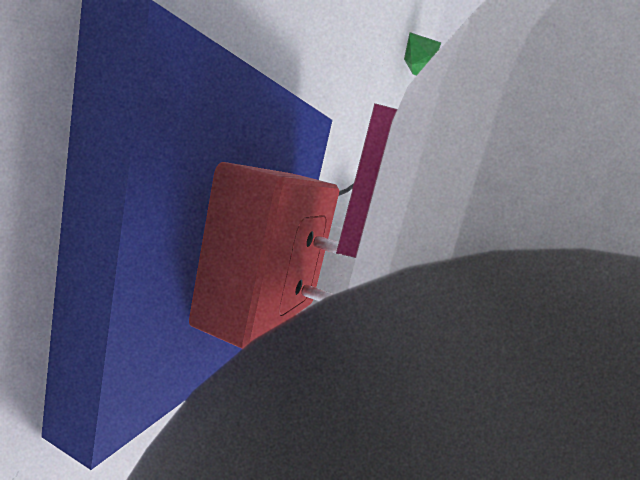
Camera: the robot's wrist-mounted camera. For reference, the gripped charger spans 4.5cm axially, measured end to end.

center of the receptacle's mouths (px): (304, 263)
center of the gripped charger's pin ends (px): (309, 265)
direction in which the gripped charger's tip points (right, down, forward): [-0.91, -0.28, 0.31]
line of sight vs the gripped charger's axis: 72 degrees
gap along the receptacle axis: 2.0 mm
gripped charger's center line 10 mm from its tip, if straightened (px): (334, 273)
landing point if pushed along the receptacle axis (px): (304, 263)

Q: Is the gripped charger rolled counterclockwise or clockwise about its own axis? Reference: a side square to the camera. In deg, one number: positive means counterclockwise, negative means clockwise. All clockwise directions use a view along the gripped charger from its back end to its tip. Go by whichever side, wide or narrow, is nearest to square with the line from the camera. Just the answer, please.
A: 14

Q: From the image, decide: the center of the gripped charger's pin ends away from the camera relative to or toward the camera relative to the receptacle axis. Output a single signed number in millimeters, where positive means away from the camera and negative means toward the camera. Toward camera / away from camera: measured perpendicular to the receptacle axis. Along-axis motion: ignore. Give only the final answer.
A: 0.2

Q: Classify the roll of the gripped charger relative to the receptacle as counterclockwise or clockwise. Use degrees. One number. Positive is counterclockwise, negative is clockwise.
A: -2
